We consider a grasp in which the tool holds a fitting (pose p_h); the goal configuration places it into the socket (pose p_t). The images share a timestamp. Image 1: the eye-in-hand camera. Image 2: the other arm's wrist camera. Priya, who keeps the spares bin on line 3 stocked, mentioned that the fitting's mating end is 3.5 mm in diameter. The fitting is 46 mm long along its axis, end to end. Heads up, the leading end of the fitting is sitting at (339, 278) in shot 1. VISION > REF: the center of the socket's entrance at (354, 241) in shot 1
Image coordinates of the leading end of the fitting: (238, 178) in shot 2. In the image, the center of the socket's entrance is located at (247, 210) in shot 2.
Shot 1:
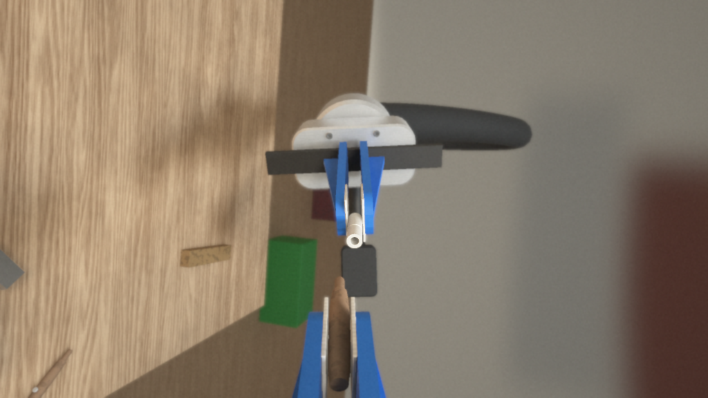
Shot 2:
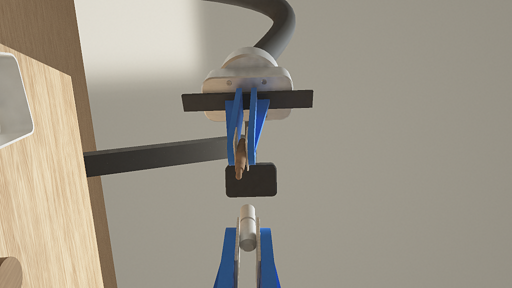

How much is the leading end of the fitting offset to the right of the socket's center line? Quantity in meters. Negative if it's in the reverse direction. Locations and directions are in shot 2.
-0.005

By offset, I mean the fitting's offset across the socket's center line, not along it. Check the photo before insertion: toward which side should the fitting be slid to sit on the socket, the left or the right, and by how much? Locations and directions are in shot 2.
The right, 5 mm

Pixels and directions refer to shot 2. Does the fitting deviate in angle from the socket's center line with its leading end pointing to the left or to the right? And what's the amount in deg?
left, 2.6 degrees

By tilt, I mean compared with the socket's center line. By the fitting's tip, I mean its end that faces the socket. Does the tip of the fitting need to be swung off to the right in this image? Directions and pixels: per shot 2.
Yes.

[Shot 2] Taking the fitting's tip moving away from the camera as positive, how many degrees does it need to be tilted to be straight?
-3.5°

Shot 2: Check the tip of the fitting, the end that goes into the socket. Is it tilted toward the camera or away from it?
Away from it
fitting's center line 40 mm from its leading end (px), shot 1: (339, 367)
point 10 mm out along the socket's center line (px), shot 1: (354, 252)
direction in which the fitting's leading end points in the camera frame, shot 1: [-0.03, -0.42, 0.91]
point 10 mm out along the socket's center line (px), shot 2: (247, 197)
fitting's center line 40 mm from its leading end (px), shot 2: (242, 144)
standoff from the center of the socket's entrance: 0.029 m
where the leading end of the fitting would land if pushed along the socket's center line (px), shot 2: (237, 210)
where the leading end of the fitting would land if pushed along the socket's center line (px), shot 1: (343, 241)
